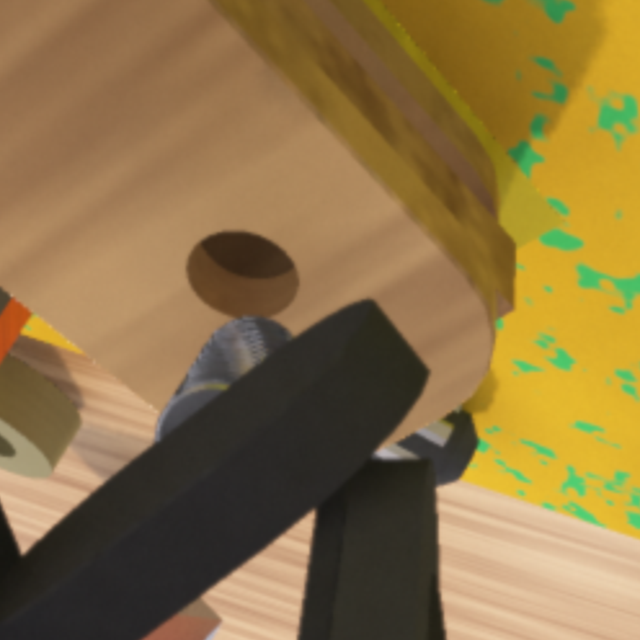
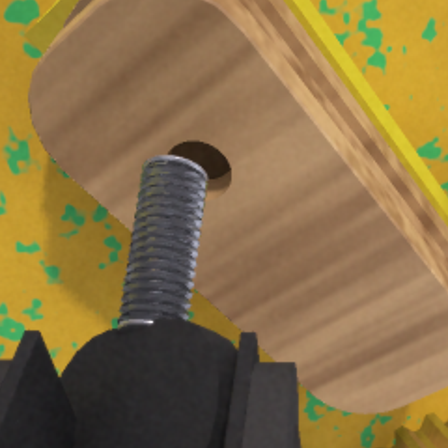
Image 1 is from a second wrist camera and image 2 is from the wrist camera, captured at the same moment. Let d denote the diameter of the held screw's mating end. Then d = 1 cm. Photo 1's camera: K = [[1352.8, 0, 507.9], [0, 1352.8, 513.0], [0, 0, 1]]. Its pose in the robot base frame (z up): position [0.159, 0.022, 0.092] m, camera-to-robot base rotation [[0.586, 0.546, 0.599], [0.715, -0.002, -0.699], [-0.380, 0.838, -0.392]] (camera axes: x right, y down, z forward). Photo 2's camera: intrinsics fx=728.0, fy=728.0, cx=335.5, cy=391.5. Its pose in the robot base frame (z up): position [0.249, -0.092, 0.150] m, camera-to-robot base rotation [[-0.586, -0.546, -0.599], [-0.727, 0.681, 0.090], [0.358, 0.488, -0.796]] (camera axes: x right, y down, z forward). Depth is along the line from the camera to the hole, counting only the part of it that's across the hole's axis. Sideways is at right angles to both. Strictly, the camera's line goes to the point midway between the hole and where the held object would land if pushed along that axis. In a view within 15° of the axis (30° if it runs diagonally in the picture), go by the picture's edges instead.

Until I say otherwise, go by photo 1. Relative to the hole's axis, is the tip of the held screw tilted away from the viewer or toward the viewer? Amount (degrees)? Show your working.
If it were straight, the held screw would be seen about 43° from end-on
It's seen about 16° from end-on
Its tail end leans 43 - 16 = 27° toward the viewer, so its tip points away from the viewer
=> away, 27 degrees

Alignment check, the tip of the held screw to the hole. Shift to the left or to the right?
left

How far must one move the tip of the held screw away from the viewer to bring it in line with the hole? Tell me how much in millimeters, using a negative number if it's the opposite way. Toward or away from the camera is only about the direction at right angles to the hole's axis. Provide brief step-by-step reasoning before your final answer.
Photo 1: tip at (255, 364), hole at (242, 276)
Photo 2: tip at (176, 171), hole at (198, 171)
Let g be the gap along the axis, d the offset away from photo 1's camera, and s the offset to the right in photo 1
s ≈ 2.9 mm
In photo 1 it looks 7.8 mm out along the axis: 0.64 g + 0.77 d - 0.01 s = 7.8
In photo 2 it looks 1.0 mm out along the axis: 0.55 g - 0.84 d + 0.04 s = 1.0
Solving: g = 7.6 mm, d = 3.9 mm
=> -3.9
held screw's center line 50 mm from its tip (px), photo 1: (161, 560)
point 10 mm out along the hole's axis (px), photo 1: (227, 344)
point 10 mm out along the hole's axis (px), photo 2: (189, 207)
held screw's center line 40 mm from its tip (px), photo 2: (137, 432)
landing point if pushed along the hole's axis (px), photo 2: (183, 145)
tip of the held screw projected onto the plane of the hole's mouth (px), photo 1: (265, 313)
